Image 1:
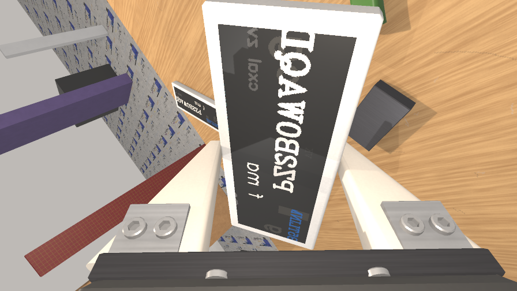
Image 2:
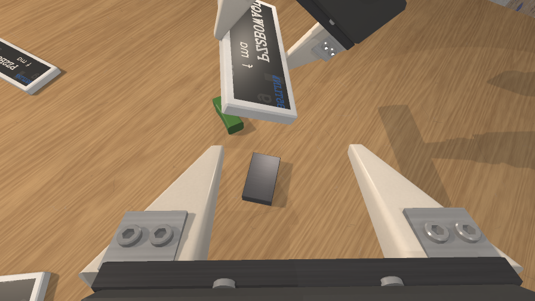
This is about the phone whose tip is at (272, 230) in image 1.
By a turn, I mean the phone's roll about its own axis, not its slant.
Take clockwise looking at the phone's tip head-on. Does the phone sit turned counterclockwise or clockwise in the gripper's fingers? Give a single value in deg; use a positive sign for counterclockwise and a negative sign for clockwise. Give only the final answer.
19
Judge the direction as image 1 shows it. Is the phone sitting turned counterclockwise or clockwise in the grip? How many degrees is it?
Clockwise, 19°
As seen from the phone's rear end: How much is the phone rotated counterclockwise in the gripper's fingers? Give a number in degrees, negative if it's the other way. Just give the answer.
-19
